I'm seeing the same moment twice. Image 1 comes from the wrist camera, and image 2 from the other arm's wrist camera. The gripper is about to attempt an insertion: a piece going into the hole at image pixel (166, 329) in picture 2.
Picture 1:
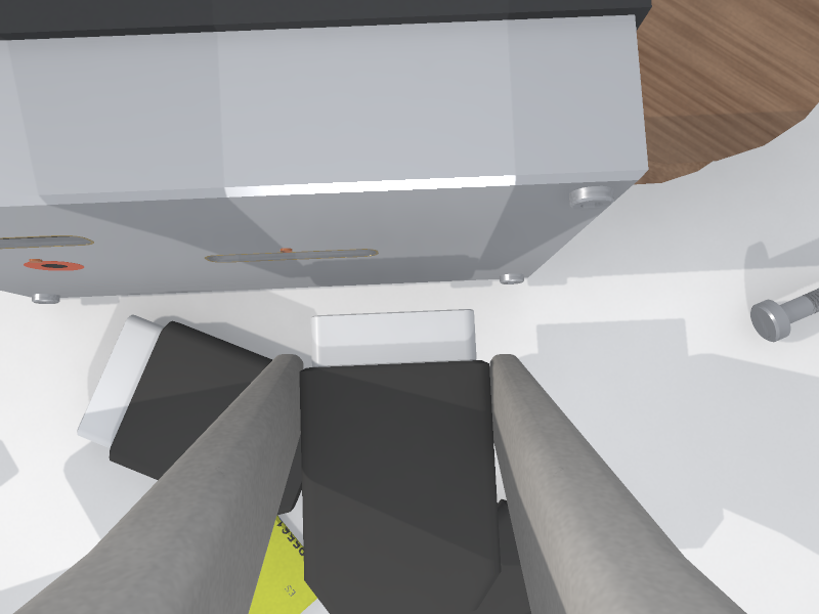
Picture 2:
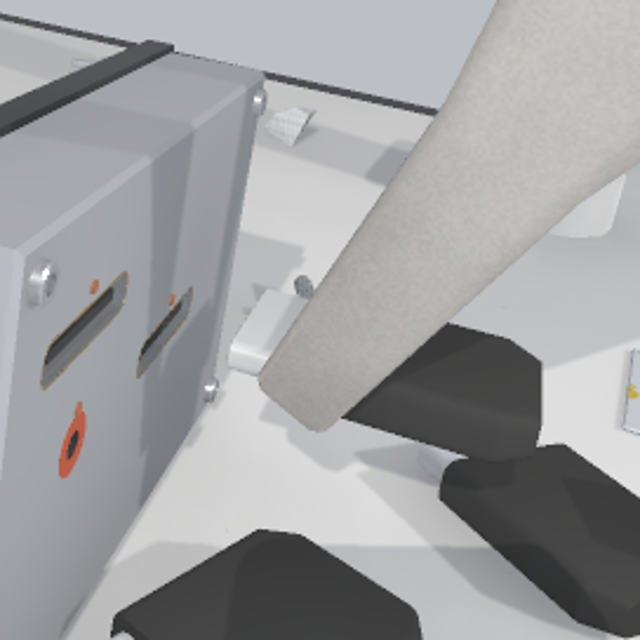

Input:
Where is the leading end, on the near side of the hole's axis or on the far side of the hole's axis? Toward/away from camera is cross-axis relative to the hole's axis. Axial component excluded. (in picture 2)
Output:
far side
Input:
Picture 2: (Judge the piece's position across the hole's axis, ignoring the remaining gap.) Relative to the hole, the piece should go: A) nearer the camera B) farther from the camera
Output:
A
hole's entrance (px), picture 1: (292, 255)
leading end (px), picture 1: (392, 313)
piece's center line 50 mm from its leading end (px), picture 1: (404, 601)
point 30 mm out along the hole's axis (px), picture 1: (296, 426)
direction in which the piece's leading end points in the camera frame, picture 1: [-0.04, -0.99, 0.11]
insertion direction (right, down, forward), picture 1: [-0.04, -0.99, 0.11]
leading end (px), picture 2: (247, 325)
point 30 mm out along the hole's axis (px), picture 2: (337, 379)
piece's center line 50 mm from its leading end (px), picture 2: (532, 406)
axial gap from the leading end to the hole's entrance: 0.011 m
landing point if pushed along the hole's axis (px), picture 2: (192, 310)
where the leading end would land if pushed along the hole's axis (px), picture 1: (390, 255)
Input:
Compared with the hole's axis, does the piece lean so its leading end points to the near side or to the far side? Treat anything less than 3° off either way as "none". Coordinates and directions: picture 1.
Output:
none
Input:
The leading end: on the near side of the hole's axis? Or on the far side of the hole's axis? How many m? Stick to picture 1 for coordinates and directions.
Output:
far side, 0.001 m
